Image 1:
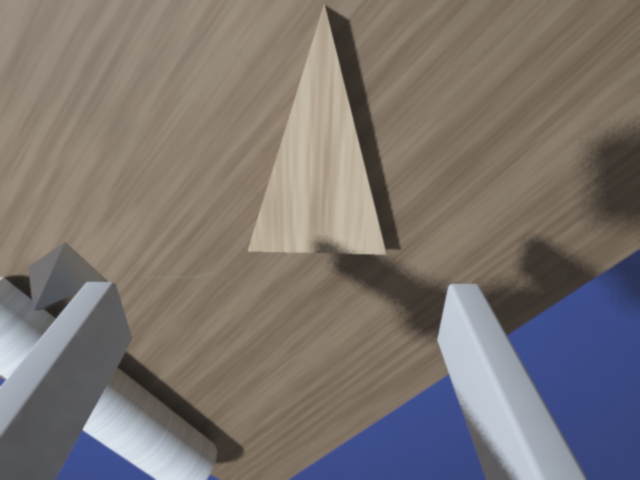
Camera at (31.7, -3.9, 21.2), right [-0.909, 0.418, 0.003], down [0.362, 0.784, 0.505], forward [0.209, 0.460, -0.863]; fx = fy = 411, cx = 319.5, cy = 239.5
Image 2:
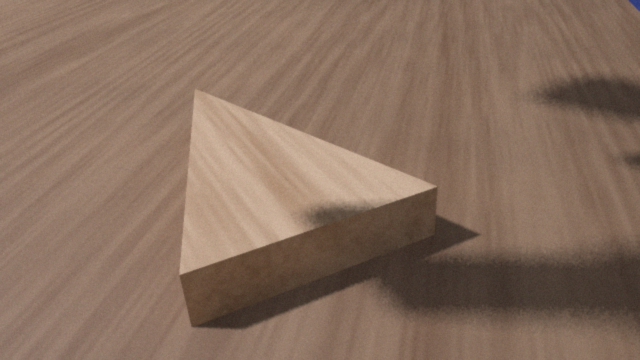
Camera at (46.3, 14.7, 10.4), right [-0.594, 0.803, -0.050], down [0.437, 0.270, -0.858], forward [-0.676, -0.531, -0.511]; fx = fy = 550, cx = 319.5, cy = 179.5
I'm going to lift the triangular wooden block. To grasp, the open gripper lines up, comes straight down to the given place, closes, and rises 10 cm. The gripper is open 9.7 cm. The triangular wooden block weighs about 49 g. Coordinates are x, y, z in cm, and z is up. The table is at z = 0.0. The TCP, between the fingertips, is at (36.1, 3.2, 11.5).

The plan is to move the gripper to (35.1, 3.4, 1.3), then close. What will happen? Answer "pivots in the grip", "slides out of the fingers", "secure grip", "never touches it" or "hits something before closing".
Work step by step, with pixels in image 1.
Open fingertips: (223, 179) and (410, 181)
Their height above the table: 1.3 cm
Way in: clear.
The fingers overlap it by 0.5 cm from their tips.
Width at the pads: 5.7 cm
Once gripped, the pads press on it about 20° from head-on.
Weight: about 49 g
Center of mass: (319, 179), 0.1 cm horizontally from the middle of where it's gripped
The pads can hold that.
Answer: secure grip

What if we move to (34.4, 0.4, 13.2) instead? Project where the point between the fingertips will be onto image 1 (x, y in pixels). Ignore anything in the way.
(289, 252)

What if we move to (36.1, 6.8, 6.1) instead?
(328, 290)
